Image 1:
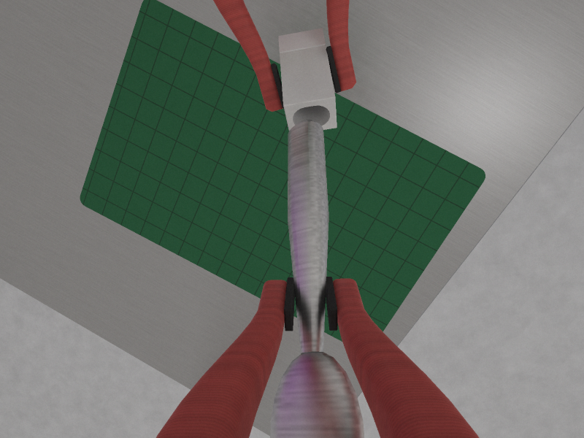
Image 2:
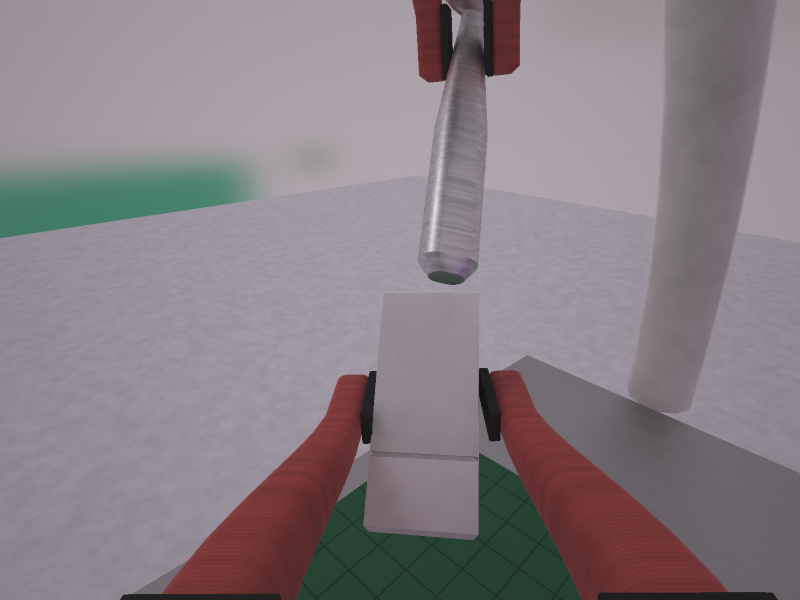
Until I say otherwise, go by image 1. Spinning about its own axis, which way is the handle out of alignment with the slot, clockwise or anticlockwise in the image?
It's out anticlockwise.
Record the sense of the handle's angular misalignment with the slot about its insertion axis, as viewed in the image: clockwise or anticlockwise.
anticlockwise
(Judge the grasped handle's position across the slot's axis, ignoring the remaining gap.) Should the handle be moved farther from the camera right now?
Yes
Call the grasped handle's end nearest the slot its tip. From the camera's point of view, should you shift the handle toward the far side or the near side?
The far side
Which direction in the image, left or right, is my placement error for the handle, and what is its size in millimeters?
Left, 3 mm
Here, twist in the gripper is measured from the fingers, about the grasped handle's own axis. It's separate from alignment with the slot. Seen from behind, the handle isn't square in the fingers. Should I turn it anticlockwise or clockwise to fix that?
clockwise
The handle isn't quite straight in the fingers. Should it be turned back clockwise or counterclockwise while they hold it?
It should be turned back clockwise, 27 degrees.
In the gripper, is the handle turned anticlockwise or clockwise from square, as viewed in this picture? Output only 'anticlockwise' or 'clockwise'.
anticlockwise
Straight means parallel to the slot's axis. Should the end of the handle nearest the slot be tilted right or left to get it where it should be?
left
